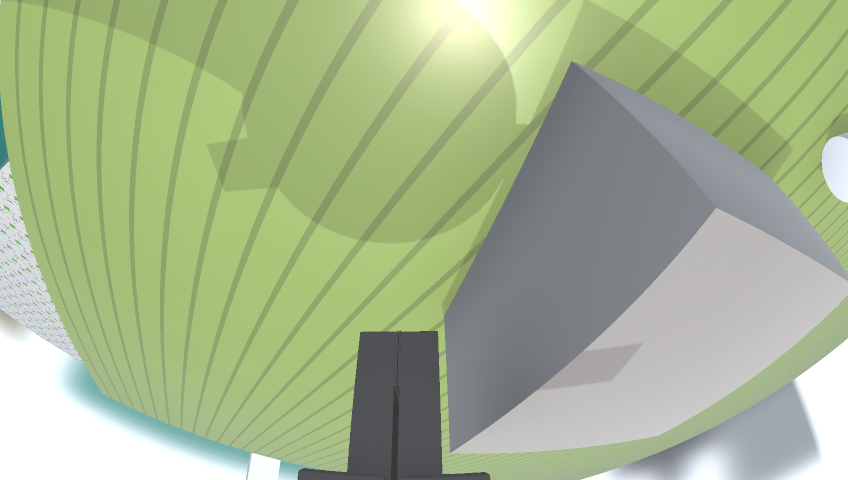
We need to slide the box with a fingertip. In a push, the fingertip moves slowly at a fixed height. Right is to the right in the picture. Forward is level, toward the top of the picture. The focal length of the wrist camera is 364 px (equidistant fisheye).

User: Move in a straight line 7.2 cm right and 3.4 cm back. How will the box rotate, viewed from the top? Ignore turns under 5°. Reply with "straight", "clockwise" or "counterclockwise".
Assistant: counterclockwise
